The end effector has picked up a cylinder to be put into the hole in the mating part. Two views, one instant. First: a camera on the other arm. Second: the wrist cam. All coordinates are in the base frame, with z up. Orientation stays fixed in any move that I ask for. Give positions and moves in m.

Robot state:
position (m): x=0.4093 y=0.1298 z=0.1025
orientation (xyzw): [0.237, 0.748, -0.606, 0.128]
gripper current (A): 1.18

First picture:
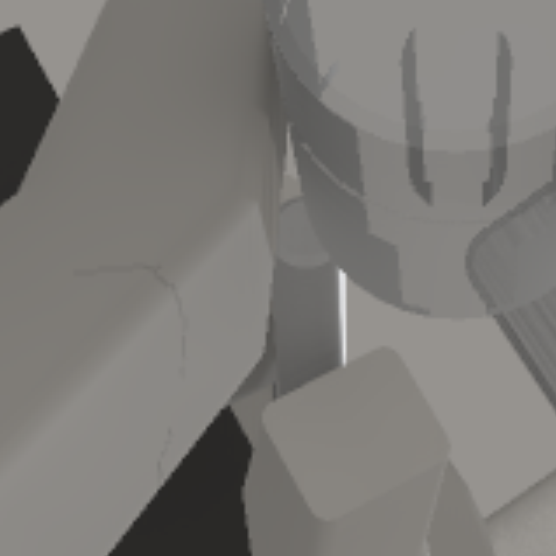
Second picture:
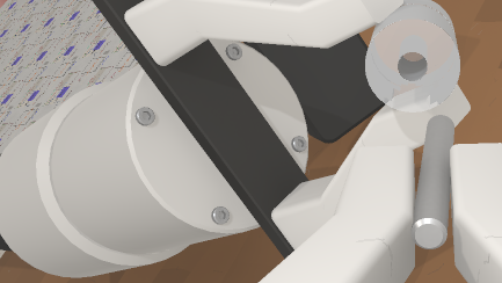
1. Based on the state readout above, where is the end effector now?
x=0.4093 y=0.1298 z=0.1025

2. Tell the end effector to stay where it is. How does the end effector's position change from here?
x=0.0000 y=0.0000 z=0.0000

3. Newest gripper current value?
1.18 A
